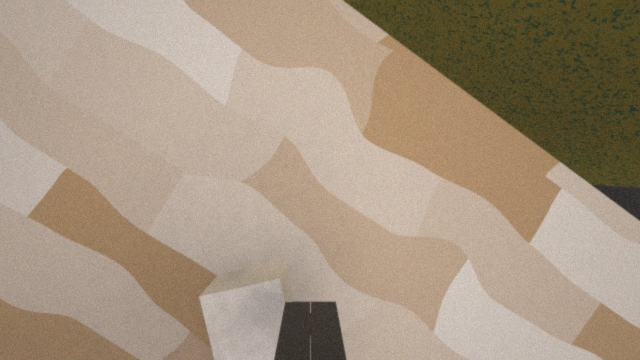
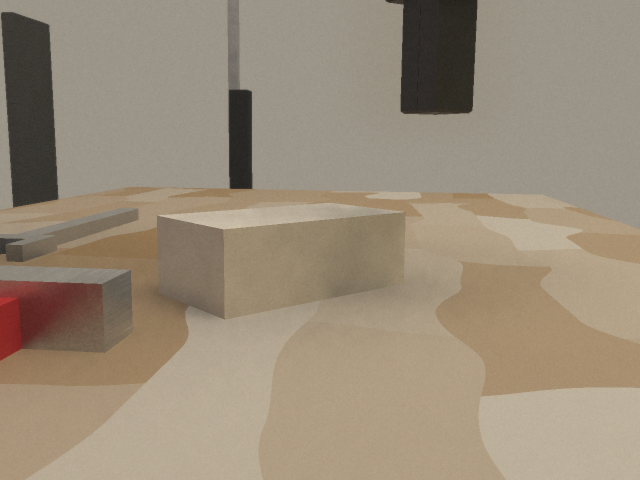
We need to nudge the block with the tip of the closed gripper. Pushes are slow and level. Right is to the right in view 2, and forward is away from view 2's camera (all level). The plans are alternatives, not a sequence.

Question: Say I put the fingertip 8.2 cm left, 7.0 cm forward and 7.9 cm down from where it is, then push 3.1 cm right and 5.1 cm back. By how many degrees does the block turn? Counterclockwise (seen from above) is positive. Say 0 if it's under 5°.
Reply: -35

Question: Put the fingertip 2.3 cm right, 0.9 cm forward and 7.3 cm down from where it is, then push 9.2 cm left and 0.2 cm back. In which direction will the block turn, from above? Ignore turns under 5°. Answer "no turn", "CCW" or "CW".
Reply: CCW

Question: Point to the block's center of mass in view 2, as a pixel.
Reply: [286, 251]

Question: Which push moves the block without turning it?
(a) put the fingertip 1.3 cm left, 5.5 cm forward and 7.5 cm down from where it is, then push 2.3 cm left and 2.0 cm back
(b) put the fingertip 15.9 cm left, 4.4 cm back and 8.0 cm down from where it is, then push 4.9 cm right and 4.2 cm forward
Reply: (a)

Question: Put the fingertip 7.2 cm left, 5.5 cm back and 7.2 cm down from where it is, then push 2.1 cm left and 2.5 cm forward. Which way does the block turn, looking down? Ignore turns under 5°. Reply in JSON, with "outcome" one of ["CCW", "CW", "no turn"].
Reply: {"outcome": "CW"}

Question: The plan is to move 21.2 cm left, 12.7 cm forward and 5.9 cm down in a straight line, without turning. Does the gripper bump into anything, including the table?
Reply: No.

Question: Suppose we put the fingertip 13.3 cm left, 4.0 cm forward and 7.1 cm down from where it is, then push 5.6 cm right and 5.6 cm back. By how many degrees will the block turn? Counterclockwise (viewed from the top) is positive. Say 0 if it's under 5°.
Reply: 44

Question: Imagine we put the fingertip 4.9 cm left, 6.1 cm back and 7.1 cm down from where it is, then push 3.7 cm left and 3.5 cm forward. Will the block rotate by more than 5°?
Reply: Yes.

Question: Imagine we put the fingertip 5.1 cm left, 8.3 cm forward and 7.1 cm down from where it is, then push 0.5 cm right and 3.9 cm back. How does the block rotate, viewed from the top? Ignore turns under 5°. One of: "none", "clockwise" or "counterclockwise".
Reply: clockwise

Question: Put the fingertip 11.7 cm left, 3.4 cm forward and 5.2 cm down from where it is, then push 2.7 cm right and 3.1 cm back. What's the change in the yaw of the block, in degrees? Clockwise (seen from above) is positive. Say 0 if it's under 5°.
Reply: -23

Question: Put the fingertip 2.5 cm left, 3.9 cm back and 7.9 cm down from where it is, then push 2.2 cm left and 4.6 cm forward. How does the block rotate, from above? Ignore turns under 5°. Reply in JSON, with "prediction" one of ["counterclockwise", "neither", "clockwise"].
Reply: {"prediction": "counterclockwise"}

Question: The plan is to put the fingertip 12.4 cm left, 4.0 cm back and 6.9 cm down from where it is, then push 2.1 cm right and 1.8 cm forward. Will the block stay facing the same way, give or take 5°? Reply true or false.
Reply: true
